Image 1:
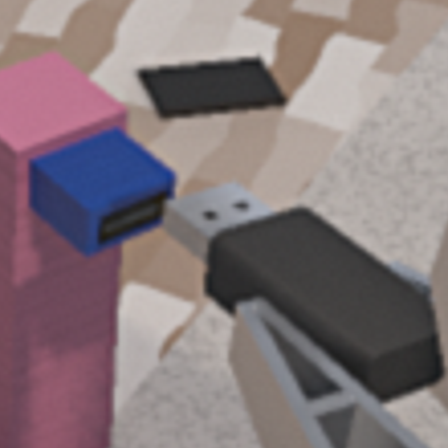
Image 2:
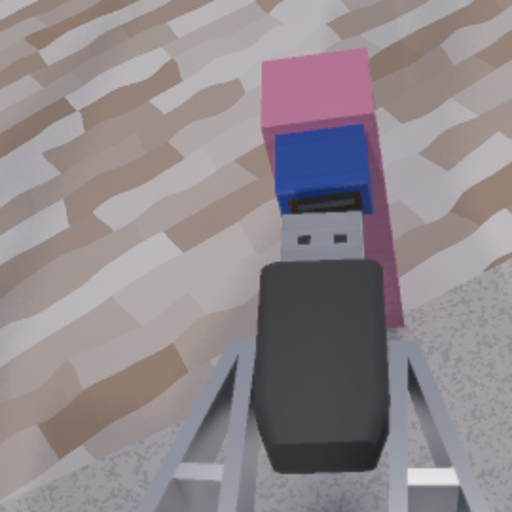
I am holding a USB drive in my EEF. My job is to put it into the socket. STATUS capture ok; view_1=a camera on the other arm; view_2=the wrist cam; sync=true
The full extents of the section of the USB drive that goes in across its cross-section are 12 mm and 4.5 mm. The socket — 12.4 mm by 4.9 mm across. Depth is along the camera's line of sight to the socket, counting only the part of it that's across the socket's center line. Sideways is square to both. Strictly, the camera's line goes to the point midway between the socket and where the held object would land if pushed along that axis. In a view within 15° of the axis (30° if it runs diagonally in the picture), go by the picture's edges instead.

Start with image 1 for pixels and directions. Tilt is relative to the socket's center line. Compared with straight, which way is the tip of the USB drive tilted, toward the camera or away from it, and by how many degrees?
Away from the camera, 4°
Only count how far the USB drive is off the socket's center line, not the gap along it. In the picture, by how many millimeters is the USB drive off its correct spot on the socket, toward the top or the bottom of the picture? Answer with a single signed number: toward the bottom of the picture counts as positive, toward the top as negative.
-7 mm
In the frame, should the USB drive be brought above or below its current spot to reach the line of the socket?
Below
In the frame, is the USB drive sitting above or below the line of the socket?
Above
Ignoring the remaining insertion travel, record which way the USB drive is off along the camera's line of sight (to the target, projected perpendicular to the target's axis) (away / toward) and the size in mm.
Toward, 7 mm
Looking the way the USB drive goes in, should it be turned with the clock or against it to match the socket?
Against it
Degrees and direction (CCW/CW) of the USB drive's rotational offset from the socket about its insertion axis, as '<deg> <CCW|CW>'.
5 CW
